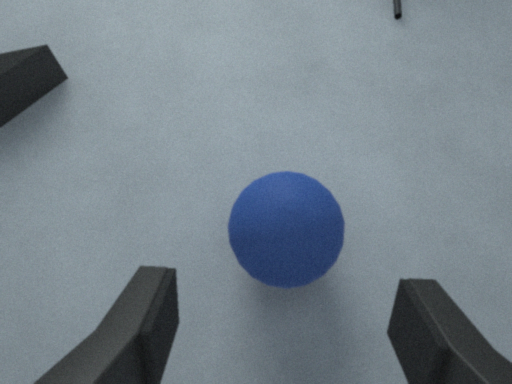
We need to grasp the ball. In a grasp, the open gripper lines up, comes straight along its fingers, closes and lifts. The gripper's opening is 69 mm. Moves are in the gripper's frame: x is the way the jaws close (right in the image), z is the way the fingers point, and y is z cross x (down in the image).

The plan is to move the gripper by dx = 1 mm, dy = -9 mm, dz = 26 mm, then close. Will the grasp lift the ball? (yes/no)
yes

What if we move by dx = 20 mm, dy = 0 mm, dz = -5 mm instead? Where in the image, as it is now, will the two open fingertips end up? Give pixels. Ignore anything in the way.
(239, 310) and (464, 321)
